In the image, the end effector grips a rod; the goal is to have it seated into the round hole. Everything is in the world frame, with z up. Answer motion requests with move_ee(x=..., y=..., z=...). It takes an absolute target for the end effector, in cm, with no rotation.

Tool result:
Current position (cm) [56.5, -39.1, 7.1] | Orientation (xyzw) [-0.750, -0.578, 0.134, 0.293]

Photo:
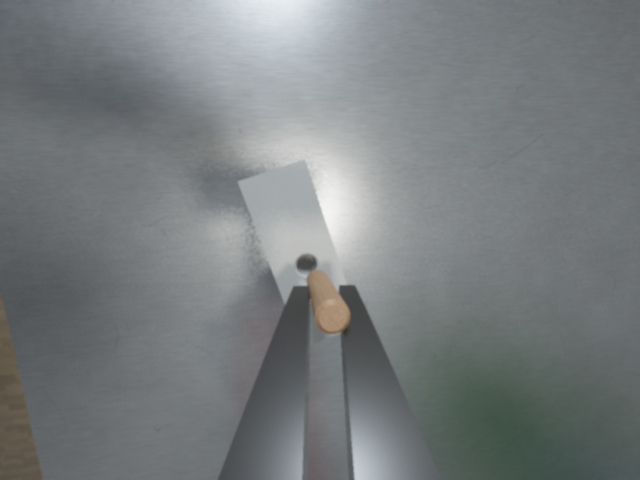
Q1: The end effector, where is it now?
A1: [56.5, -39.1, 7.1]
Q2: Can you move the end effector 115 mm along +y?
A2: move_ee(x=56.5, y=-27.6, z=7.1)
